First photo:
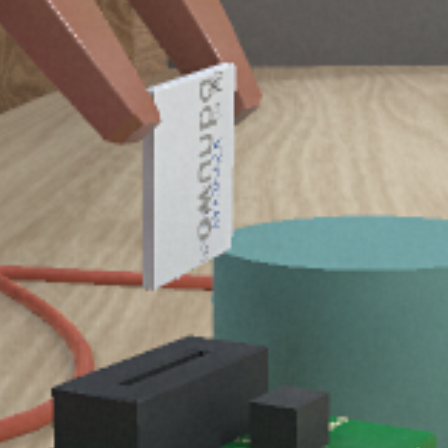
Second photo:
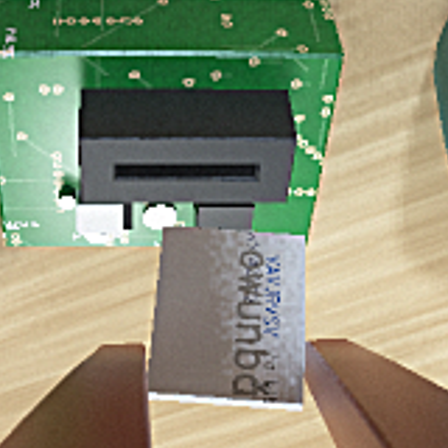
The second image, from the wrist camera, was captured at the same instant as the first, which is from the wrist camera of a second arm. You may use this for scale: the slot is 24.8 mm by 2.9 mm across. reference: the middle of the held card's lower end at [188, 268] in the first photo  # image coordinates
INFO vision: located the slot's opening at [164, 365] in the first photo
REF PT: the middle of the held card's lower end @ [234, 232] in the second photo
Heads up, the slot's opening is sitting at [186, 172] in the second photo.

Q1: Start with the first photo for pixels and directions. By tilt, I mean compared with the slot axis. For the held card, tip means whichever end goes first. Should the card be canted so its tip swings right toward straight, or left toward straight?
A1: Right
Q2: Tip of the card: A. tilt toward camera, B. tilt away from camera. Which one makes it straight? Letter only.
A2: A
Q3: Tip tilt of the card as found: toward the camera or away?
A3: As found, the tip is tilted 9° away from the camera.
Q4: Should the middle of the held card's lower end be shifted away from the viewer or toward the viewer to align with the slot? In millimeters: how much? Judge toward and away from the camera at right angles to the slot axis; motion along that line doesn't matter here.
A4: 6.0 mm toward
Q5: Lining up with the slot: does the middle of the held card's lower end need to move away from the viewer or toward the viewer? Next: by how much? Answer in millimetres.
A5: 6.0 mm toward
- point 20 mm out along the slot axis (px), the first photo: [161, 243]
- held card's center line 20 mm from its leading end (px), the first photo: [189, 149]
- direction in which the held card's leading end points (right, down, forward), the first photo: [-0.01, 0.95, 0.31]
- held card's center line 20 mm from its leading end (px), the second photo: [228, 334]
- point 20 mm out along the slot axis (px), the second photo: [192, 256]
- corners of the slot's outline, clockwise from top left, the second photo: [116, 166], [256, 167], [254, 178], [116, 178]
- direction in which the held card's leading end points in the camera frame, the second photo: [0.10, -0.85, 0.52]
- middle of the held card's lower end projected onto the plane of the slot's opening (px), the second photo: [227, 173]
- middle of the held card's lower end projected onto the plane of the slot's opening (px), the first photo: [190, 355]
